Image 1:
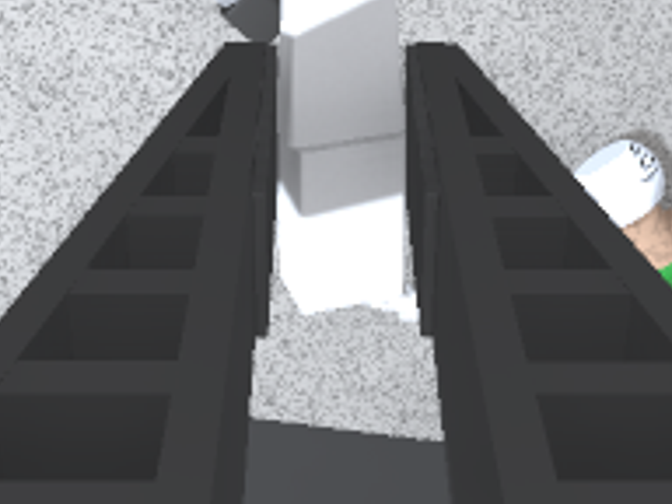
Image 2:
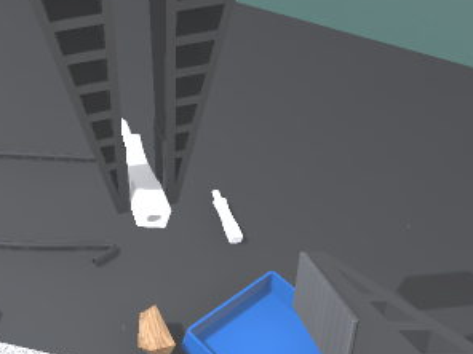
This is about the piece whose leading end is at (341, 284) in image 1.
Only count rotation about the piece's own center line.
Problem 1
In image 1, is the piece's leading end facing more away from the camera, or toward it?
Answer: away

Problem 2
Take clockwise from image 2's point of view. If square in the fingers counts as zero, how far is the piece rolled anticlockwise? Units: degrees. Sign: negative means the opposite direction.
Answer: -18

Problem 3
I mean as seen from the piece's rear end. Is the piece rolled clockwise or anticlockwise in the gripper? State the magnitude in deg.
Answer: 18° anticlockwise

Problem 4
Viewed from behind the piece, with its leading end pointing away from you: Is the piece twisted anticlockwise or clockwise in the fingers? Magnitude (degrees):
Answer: 18° anticlockwise
